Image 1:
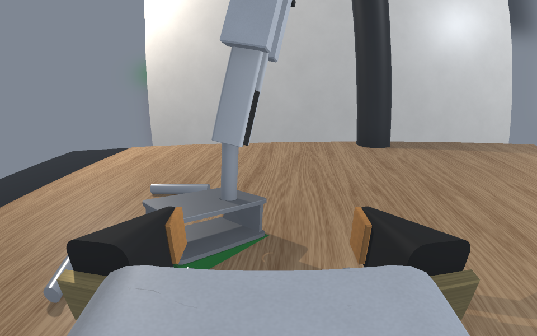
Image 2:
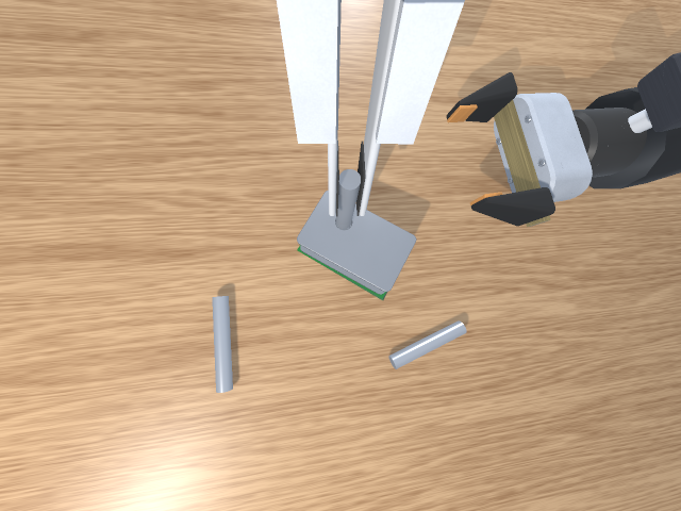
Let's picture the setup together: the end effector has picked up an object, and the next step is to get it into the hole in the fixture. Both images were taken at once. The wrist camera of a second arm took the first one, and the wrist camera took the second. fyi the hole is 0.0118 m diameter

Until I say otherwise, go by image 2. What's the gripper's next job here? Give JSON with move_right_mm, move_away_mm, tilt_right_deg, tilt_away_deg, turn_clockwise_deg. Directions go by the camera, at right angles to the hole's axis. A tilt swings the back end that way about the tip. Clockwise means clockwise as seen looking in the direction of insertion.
{"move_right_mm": 0.0, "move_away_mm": -0.2, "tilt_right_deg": 0, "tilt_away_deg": 0, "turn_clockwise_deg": 0}
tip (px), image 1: (228, 198)
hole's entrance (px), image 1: (228, 198)
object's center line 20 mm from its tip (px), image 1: (229, 170)
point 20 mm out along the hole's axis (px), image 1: (229, 170)
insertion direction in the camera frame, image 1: [-0.06, 0.99, 0.16]
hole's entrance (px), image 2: (343, 221)
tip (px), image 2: (343, 221)
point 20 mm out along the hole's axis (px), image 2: (345, 212)
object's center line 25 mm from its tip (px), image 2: (345, 209)
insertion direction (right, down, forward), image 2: [-0.03, 0.20, 0.98]
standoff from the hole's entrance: 0.2 mm
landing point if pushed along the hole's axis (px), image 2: (343, 221)
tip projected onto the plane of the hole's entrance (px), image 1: (228, 198)
